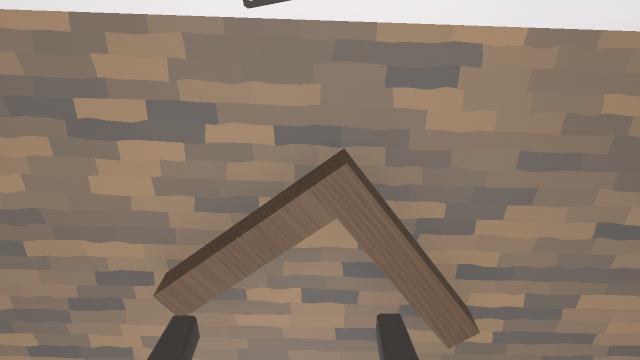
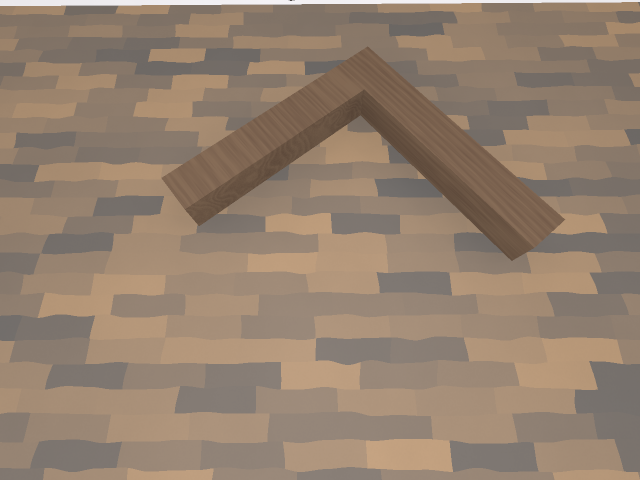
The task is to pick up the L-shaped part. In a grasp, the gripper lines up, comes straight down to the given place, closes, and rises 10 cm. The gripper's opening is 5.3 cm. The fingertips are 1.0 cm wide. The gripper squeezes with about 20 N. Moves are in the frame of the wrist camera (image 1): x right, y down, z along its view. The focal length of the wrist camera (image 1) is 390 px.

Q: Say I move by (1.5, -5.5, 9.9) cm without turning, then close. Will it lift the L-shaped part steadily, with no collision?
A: No

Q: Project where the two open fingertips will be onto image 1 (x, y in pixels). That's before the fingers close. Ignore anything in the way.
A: (280, 160) and (376, 159)

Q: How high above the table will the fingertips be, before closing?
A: 0.6 cm
